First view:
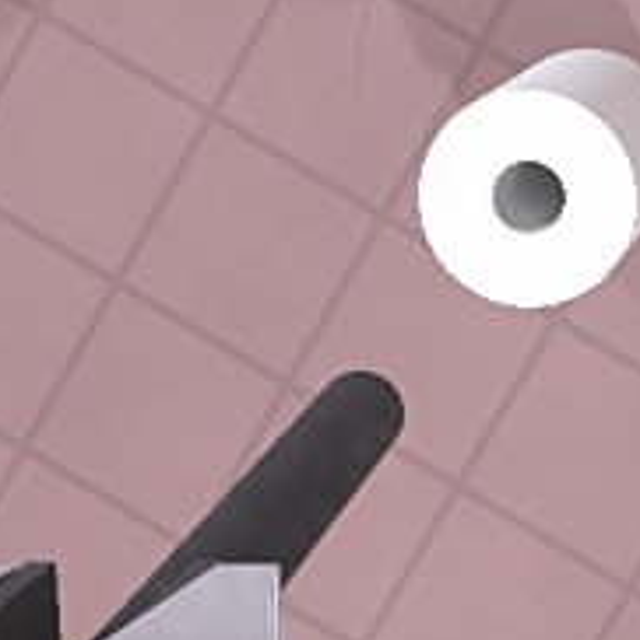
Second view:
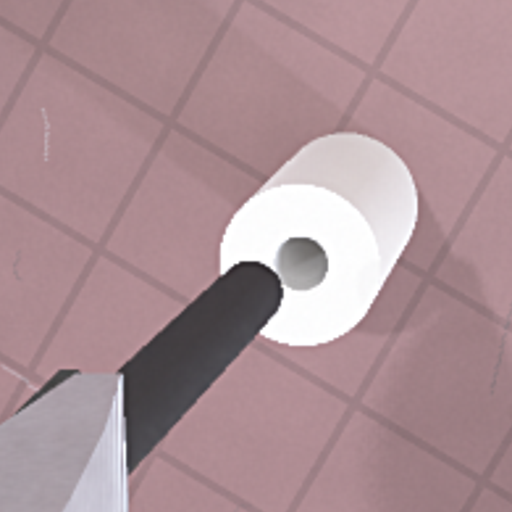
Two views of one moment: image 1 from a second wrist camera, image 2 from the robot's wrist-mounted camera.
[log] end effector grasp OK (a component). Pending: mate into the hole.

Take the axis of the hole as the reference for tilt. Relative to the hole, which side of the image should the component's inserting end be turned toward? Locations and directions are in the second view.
Left

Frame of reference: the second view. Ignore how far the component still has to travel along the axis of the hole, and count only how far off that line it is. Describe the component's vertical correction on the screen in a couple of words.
Move it down

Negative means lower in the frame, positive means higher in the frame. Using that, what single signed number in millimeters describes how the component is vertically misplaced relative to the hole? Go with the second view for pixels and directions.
+8.6 mm

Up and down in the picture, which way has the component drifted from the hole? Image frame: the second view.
Up

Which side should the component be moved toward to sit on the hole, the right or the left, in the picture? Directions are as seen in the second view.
left
